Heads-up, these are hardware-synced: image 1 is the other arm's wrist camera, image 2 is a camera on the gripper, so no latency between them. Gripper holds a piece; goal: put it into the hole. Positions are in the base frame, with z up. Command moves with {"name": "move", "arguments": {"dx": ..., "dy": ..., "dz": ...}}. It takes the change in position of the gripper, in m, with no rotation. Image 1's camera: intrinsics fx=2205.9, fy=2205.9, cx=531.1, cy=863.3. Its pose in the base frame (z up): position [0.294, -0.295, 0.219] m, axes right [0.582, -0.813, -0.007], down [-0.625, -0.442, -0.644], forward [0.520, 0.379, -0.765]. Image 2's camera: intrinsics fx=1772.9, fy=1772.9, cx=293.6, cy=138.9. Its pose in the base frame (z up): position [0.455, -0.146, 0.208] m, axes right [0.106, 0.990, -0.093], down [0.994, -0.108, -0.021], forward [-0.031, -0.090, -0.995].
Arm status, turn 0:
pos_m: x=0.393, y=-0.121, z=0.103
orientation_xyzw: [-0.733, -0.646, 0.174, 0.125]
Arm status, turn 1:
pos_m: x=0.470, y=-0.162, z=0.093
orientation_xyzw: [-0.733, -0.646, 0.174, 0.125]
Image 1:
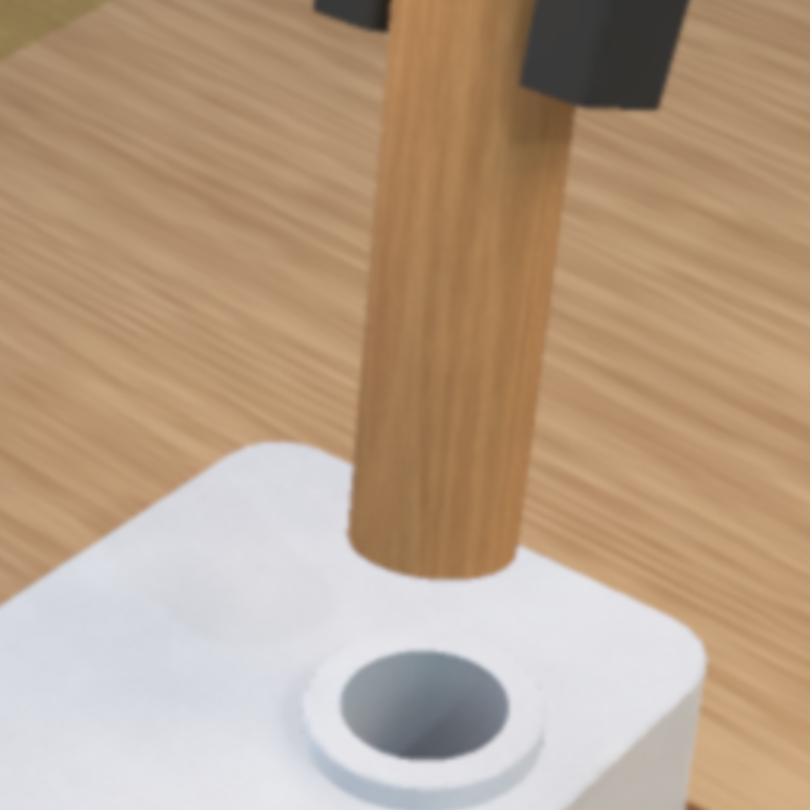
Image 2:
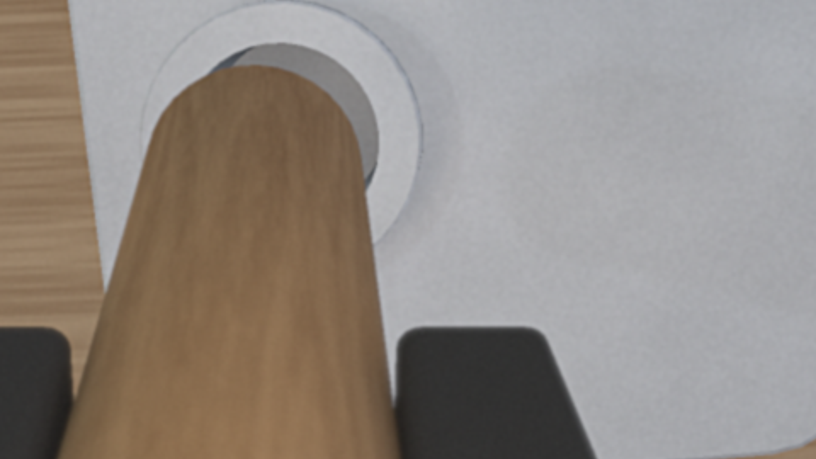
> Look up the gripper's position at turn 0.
x=0.393, y=-0.121, z=0.103
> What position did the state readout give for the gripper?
x=0.470, y=-0.162, z=0.093
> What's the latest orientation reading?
[-0.733, -0.646, 0.174, 0.125]
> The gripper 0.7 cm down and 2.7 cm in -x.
{"name": "move", "arguments": {"dx": -0.027, "dy": 0.000, "dz": -0.007}}
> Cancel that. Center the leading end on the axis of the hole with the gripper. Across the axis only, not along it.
{"name": "move", "arguments": {"dx": 0.000, "dy": 0.000, "dz": 0.000}}
